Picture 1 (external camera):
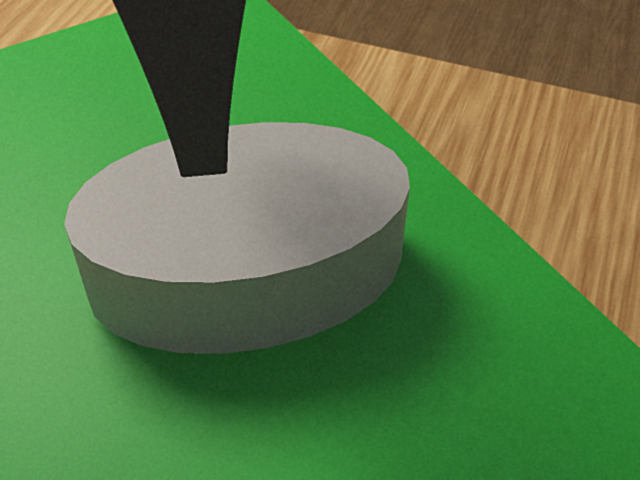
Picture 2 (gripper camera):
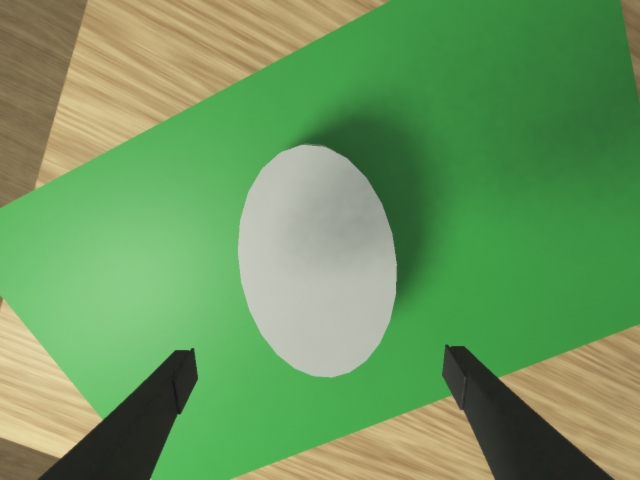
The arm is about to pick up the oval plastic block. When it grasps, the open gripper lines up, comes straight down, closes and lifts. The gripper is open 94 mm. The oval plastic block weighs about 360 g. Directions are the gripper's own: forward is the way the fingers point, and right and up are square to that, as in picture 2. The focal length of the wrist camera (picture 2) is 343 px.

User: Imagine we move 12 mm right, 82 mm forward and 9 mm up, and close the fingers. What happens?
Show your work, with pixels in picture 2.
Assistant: Open fingertips: [260, 263] and [416, 261]
Their height above the table: 24 mm
Way in: a finger hits the oval plastic block at [252, 265].
Answer: A finger hits the oval plastic block on the way in.
